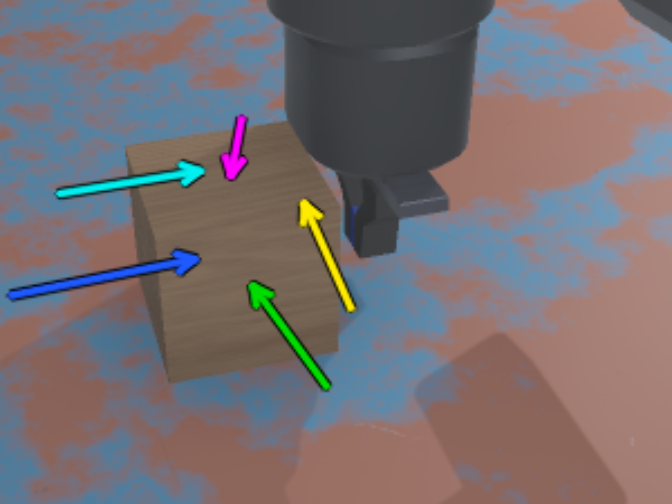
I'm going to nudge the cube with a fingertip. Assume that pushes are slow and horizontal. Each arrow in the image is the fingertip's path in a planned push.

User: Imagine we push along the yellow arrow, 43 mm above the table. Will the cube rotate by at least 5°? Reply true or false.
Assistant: true
